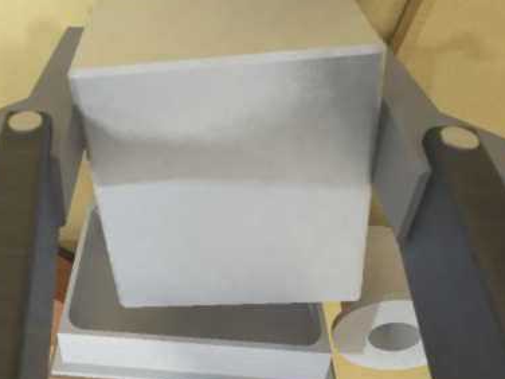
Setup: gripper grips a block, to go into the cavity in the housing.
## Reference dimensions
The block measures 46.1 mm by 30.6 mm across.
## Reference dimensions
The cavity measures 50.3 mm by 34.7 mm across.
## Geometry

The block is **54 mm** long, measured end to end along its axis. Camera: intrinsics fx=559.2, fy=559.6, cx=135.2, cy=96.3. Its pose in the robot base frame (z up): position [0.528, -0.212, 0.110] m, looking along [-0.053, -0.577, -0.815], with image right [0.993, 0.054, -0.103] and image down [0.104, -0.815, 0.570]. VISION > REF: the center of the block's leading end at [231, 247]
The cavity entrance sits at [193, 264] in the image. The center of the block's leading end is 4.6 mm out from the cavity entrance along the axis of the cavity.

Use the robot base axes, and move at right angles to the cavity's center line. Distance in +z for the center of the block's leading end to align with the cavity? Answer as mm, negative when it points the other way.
+1.4
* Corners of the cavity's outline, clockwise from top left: [93, 201], [299, 212], [324, 347], [64, 328]

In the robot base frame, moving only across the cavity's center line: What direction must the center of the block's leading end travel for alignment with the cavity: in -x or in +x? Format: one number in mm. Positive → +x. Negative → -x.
-8.1
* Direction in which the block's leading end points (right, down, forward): [0.14, 0.85, 0.51]

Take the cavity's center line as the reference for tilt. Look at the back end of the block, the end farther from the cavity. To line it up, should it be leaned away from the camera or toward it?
Toward it

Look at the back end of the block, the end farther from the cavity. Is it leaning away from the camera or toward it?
Away

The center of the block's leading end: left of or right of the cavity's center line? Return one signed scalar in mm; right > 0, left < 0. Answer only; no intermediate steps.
+8.0

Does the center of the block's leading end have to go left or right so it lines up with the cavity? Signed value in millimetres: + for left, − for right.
+8.0
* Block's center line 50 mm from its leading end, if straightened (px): [251, 44]
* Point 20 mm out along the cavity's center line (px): [195, 199]
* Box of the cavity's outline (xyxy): [64, 201, 324, 347]
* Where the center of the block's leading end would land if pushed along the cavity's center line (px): [230, 261]

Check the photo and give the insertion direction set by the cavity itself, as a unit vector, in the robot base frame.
[0.09, -1.00, 0.00]

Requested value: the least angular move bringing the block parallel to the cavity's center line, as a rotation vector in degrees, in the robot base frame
[3, 0, -6]

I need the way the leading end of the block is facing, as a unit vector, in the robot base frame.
[0.20, -0.98, 0.05]
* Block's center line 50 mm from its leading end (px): [217, 38]

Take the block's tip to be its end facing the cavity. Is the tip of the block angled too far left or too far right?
Too far right

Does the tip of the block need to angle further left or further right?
Further left
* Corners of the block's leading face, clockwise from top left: [135, 206], [323, 197], [355, 300], [124, 306]

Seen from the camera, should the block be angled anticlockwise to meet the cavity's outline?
No

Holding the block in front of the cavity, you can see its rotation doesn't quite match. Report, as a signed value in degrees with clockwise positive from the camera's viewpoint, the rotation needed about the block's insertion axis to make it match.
+2 degrees

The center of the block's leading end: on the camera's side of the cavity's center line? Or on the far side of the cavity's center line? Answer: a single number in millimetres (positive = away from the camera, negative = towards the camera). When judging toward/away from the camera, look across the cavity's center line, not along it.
+1.9

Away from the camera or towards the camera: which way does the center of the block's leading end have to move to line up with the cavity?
Towards
